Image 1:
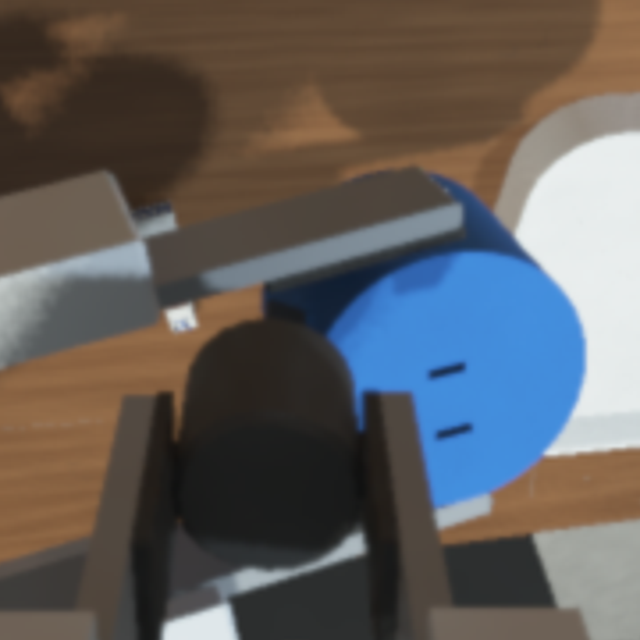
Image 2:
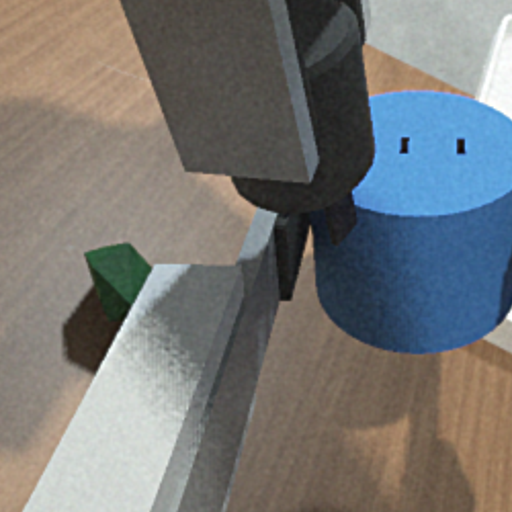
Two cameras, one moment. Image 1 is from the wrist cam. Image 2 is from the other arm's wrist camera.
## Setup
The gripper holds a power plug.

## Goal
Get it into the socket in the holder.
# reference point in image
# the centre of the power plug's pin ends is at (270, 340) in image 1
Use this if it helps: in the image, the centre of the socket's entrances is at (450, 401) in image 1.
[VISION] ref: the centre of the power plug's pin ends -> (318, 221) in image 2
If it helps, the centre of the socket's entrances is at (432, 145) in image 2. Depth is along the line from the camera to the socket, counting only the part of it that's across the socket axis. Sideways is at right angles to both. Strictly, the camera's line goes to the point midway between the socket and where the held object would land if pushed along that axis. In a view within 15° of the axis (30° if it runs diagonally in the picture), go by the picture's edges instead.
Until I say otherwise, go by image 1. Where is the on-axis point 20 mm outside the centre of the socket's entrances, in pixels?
(491, 466)
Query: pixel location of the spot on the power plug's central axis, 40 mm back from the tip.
(268, 477)
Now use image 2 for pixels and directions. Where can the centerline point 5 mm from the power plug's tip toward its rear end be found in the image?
(314, 203)
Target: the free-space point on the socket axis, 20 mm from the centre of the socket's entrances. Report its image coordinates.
(434, 66)
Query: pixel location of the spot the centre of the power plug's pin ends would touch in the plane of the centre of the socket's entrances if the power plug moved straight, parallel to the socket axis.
(318, 226)
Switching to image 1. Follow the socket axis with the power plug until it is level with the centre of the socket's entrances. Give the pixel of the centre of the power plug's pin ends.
(269, 336)
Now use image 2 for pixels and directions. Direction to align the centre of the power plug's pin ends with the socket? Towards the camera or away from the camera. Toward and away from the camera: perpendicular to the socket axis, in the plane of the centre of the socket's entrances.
away
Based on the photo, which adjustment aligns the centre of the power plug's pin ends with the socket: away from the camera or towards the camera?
away
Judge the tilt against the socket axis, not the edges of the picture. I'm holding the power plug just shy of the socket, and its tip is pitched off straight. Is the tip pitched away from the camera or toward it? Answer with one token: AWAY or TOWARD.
AWAY
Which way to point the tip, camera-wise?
Toward the camera.
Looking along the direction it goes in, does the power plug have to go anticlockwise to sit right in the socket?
Yes
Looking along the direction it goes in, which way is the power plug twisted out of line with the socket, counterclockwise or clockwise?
It's twisted 32° clockwise out of line.
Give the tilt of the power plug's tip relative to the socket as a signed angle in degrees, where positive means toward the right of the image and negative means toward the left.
+5°
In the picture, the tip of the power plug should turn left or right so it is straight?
left
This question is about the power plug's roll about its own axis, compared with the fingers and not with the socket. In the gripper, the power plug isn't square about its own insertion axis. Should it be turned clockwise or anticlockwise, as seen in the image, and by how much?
anticlockwise, 23°
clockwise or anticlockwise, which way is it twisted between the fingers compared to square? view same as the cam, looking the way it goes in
clockwise
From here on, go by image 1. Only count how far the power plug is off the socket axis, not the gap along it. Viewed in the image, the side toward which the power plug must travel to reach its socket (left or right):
Right
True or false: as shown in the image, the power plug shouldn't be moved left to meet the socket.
True
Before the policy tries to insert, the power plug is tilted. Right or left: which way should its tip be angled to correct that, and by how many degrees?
Left, 10 degrees
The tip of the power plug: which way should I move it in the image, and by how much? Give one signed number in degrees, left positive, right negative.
10°
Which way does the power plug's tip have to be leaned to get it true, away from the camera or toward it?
Toward
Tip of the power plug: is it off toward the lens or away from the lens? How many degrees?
Away from the lens, 7°
